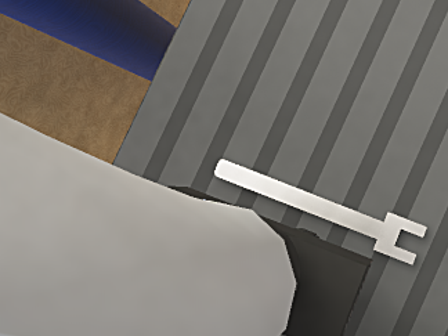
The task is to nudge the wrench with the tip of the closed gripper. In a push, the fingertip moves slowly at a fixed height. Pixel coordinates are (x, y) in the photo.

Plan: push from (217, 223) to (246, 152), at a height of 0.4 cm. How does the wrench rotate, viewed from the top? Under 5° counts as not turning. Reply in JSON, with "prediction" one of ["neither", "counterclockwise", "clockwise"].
{"prediction": "clockwise"}
